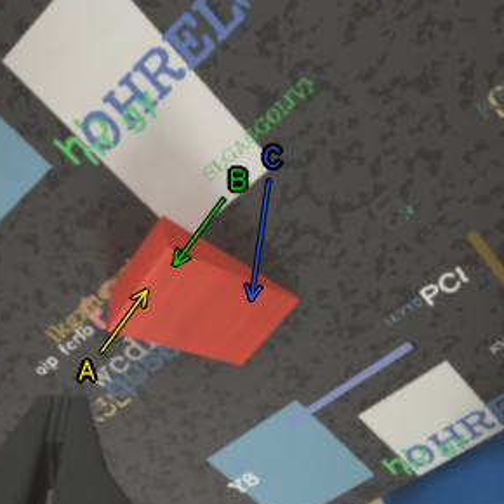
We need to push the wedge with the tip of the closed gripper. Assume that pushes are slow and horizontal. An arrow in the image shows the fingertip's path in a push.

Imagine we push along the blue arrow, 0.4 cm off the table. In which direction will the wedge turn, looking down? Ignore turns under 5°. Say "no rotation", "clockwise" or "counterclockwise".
clockwise
